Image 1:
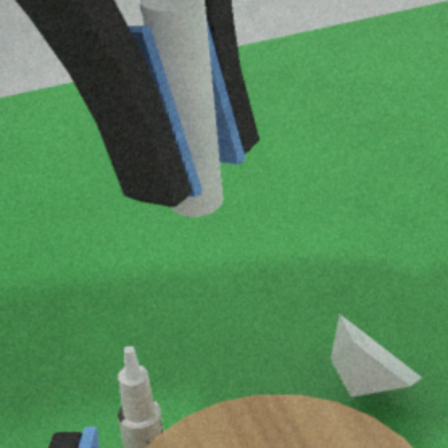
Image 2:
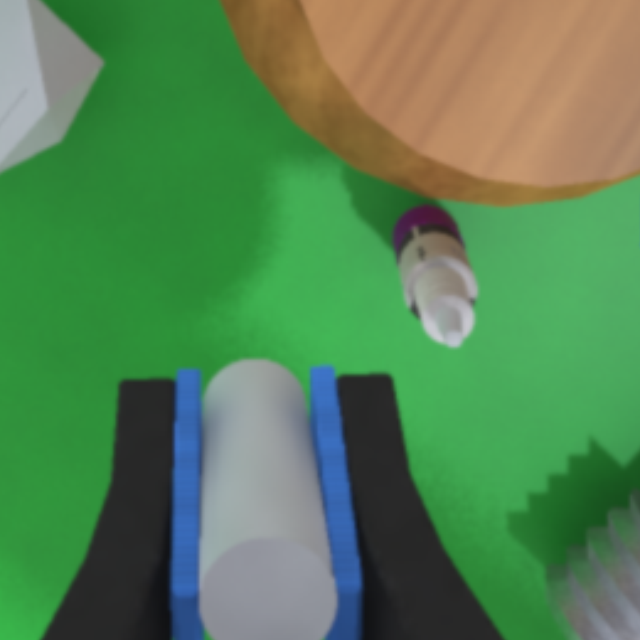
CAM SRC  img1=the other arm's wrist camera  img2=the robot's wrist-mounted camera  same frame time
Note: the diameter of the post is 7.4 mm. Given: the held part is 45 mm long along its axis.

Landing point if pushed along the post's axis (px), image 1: x=203, y=295
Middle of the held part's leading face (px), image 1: x=196, y=201
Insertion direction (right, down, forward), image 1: [0.01, 0.74, 0.67]
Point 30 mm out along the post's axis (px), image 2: x=478, y=428
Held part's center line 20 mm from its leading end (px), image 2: x=259, y=480
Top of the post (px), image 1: x=129, y=349
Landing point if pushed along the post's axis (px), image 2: x=261, y=331
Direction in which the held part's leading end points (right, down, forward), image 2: [0.00, -0.23, 0.97]

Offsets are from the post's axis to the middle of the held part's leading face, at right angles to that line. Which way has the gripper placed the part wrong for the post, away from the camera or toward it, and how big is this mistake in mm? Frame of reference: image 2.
Toward the camera, 3.1 mm.

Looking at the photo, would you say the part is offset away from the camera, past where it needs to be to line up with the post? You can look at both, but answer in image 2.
No
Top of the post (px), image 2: x=453, y=339
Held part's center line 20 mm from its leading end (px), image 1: x=186, y=119

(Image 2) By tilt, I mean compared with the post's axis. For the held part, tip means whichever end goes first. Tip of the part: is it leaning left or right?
Left.
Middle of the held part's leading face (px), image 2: x=254, y=407

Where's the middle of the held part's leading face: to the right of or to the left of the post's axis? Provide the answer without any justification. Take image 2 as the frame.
Left
